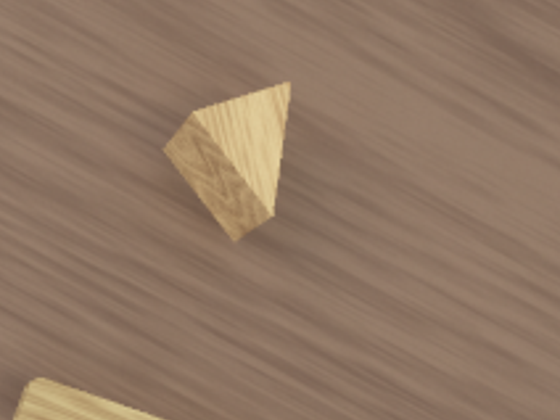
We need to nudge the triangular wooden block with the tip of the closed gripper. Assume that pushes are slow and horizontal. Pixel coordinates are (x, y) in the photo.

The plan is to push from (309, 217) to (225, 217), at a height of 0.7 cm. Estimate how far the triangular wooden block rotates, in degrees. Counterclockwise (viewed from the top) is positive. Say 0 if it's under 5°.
-39
